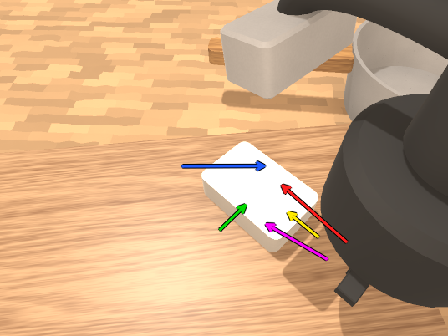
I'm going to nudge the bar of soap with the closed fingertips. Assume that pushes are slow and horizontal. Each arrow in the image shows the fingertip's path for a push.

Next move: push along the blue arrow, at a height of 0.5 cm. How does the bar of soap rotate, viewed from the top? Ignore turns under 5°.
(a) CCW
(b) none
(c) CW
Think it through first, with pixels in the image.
The push goes from [182, 166] to [263, 165].
In the image, it goes mostly right.
The center of mass is at [257, 193].
The push's line passes above the center of mass.
Pushing right, above the center of mass, turns it clockwise.
Answer: c
